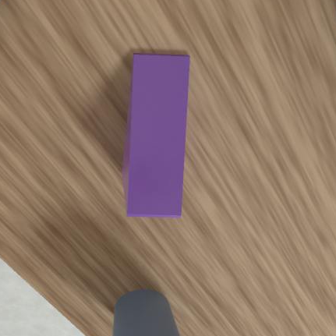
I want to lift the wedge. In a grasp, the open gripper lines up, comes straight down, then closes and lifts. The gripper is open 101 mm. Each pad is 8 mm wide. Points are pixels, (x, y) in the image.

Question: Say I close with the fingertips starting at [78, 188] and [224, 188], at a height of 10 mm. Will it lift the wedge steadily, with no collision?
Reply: No
